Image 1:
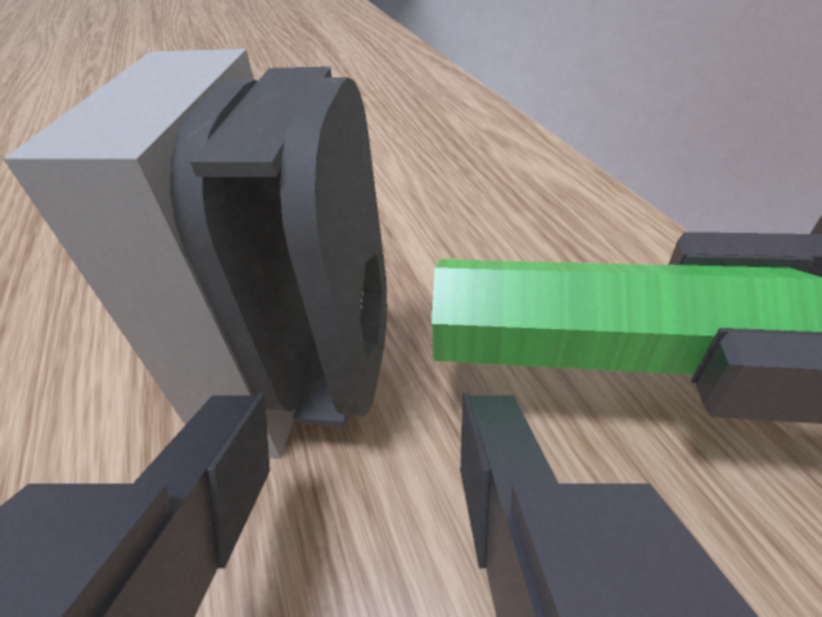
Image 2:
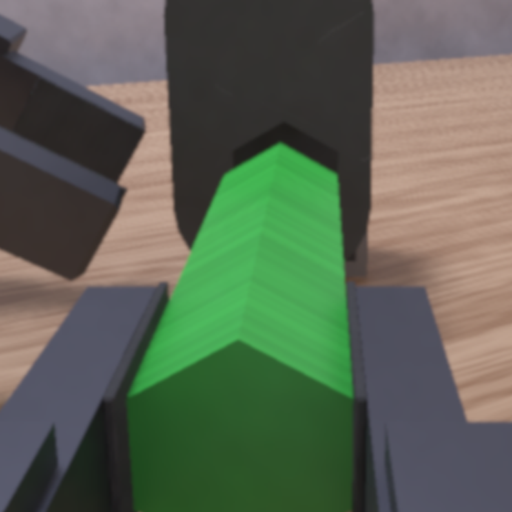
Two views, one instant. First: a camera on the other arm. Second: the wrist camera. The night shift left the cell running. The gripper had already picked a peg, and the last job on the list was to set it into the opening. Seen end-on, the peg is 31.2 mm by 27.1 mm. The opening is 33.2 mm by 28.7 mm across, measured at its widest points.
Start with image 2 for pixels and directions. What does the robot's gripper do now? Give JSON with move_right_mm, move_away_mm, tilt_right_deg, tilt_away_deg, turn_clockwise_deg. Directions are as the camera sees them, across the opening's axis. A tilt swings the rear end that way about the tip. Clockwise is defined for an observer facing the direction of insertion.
{"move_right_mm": 0.0, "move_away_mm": -0.3, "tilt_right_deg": 0, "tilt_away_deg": 0, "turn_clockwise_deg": 0}
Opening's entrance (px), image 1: (372, 305)
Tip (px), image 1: (436, 308)
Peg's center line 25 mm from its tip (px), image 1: (522, 312)
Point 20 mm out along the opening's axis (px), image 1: (438, 307)
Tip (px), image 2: (281, 205)
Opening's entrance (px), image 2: (284, 182)
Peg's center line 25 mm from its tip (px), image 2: (275, 242)
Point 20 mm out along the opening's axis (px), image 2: (281, 205)
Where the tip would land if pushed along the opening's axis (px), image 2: (284, 183)
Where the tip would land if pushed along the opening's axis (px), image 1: (372, 306)

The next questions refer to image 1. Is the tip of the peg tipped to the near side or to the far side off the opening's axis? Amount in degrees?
0 deg
